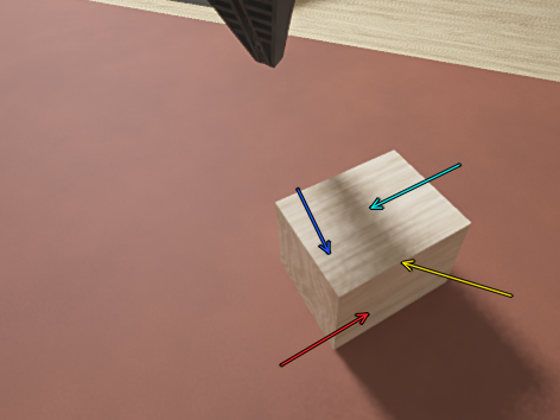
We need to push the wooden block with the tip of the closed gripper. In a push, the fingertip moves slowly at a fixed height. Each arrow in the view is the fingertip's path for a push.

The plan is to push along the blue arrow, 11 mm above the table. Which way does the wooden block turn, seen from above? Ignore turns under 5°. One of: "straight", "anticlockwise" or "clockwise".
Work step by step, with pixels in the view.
The push goes from (297, 189) to (328, 252).
In the view, it goes mostly down.
The center of mass is at (365, 244). Projected to the push's height, it's at (364, 254).
The push's line passes left of the center of mass.
Pushing down, left of the center of mass, turns it counterclockwise.
Answer: anticlockwise
